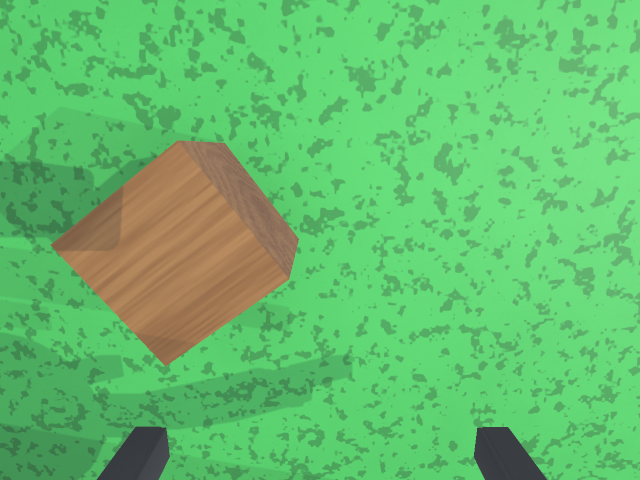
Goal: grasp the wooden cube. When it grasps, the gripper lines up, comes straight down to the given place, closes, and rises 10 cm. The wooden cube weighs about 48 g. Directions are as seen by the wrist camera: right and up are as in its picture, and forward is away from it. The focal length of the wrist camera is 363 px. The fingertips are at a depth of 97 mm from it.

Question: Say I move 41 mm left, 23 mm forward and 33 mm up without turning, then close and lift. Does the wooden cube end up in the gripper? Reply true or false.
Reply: false

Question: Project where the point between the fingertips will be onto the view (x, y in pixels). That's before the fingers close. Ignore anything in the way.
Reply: [195, 302]

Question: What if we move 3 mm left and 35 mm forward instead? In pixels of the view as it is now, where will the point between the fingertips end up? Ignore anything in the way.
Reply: [313, 388]

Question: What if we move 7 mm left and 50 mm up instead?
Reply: [294, 254]

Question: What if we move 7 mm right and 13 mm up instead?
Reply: [347, 392]
